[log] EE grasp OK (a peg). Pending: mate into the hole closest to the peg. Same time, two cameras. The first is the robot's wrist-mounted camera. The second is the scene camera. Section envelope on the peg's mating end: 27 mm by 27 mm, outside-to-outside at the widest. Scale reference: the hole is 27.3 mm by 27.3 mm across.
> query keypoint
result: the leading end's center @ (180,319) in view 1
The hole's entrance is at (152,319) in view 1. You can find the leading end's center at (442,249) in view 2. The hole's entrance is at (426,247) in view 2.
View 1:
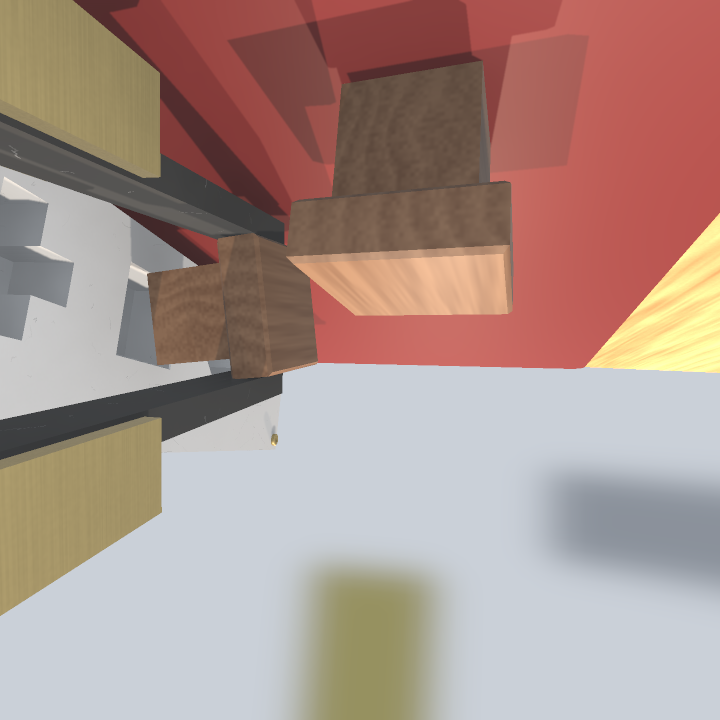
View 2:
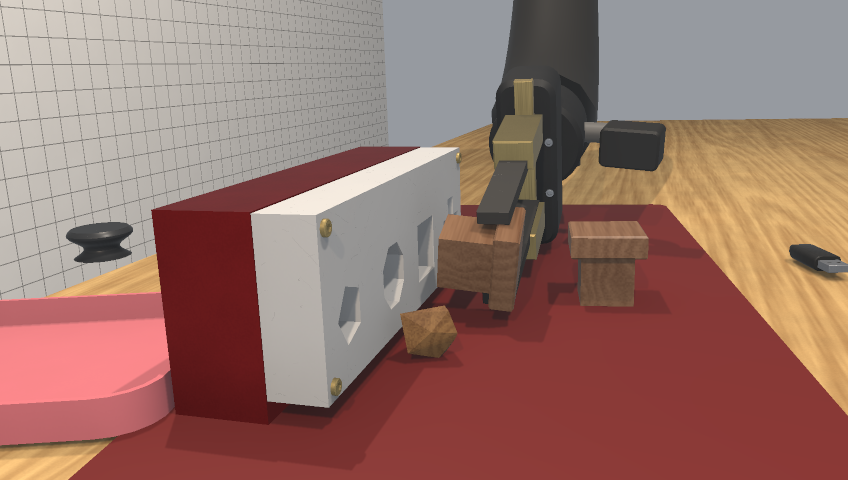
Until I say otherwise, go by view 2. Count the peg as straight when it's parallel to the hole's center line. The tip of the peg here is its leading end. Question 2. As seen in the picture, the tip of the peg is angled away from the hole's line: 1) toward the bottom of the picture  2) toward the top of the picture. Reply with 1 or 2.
2
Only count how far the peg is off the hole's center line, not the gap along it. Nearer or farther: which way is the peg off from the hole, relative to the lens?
Nearer
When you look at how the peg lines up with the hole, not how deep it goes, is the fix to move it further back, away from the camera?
Yes
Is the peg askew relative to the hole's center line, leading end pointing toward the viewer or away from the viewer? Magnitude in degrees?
Toward, 6.8°
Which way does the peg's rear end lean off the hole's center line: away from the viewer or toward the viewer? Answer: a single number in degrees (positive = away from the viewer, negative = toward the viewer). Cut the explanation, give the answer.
6.8
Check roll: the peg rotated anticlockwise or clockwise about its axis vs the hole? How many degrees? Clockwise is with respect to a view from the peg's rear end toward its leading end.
Anticlockwise, 14.1°
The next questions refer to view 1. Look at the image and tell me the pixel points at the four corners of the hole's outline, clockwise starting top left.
(131,263), (180,291), (169,368), (117,353)
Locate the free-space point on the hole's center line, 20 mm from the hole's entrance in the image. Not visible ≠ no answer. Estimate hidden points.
(209,321)
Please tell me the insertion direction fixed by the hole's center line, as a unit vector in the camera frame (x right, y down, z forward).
[-0.98, -0.04, 0.19]
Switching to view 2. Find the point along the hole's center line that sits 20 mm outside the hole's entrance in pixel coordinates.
(464,248)
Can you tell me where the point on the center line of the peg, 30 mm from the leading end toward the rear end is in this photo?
(502,256)
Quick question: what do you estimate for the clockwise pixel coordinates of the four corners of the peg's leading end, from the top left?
(447,214), (446,260), (436,286), (438,238)
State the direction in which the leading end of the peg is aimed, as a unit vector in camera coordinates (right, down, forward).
[-0.98, -0.11, 0.16]
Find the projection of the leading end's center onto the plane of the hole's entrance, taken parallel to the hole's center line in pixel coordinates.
(425,249)
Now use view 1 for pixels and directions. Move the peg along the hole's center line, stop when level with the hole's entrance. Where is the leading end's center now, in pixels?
(155,318)
